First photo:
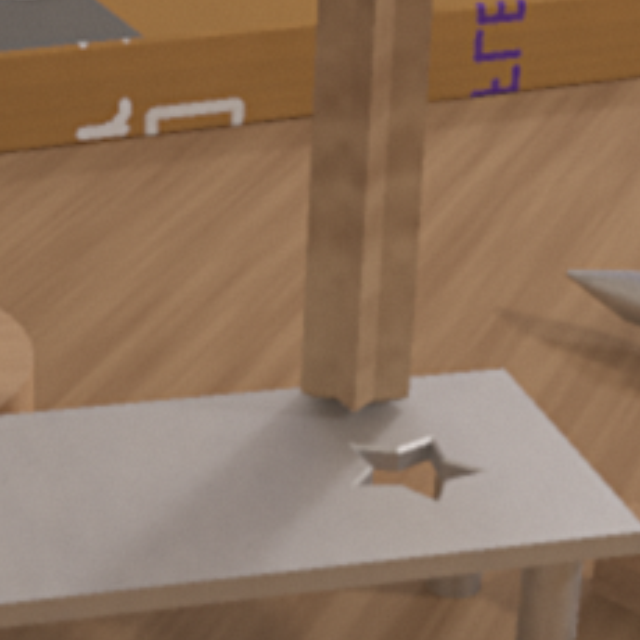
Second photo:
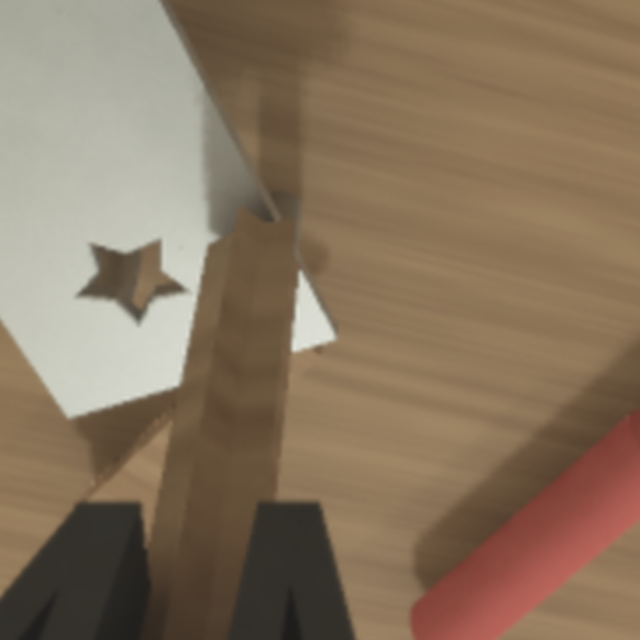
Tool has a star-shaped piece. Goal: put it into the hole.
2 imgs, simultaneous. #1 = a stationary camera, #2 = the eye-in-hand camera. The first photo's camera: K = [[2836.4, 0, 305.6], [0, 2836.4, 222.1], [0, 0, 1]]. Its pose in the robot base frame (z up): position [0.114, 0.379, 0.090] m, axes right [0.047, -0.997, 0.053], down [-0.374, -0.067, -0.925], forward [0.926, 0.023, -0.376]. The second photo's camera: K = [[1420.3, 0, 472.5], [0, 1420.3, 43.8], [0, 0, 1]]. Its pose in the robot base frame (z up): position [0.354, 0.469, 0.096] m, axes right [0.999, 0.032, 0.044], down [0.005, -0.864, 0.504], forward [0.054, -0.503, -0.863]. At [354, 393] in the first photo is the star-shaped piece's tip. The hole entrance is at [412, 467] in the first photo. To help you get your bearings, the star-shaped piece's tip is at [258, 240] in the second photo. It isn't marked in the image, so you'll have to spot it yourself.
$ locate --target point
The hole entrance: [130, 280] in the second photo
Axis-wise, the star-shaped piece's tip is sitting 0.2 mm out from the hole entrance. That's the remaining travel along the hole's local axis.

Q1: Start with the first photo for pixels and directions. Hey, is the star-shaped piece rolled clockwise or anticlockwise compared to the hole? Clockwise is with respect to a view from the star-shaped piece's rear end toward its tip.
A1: clockwise
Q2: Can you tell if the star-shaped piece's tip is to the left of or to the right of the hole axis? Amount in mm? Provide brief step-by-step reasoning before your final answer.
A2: Tip at [354, 393], hole at [412, 467]
Gap along the axis ≈ 0.2 mm
Pushed straight in, it lands at [354, 395]
Its miss has a component of 62.7 px to the left
Scale that way ≈ 11.61 px/mm
Offset = 62.7 / 11.61 = 5.4 mm
Answer: left, 5.4 mm
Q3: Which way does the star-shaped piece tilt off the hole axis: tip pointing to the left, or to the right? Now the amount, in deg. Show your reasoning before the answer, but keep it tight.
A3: Tip at [354, 393]
30 mm back along its center line: [371, 72]
If it were straight, that would be at [375, 72]
The difference has a component of 4.5 px to the left
At about 11.86 px/mm, that's 4.5 / 11.86 = 0.4 mm
Its rear end leans asin(0.4 / 30) = 1° that way, so its tip points to the right
Answer: right, 1 degree
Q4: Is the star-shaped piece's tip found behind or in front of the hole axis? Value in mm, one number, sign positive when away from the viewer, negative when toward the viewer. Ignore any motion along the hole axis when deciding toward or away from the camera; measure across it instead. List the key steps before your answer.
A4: The first photo: tip at [354, 393], hole at [412, 467]
The second photo: tip at [258, 240], hole at [130, 280]
Let g be the gap along the axis, d the offset away from the first photo's camera, and s the offset to the right in the first photo
s ≈ -5.4 mm
In the first photo it looks 6.1 mm out along the axis: 0.89 g + 0.45 d + 0.01 s = 6.1
In the second photo it looks 11.3 mm across the axis (right is positive): 0.96 d + 0.26 s = 11.3
Solving: g = 0.2 mm, d = 13.2 mm
Answer: 13.2
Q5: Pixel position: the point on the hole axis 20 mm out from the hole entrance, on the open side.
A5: [428, 247]
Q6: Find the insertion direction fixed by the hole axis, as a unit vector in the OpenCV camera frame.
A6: [-0.05, 0.93, 0.38]
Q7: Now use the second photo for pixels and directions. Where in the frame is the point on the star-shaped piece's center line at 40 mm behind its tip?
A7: [210, 561]
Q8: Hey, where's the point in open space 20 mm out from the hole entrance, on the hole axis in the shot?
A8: [93, 423]
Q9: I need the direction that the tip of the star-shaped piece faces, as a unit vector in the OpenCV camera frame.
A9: [-0.04, -0.49, 0.87]
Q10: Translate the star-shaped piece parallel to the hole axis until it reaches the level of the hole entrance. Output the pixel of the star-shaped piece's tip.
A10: [258, 238]
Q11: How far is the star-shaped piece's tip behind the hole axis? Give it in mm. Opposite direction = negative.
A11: -8.0
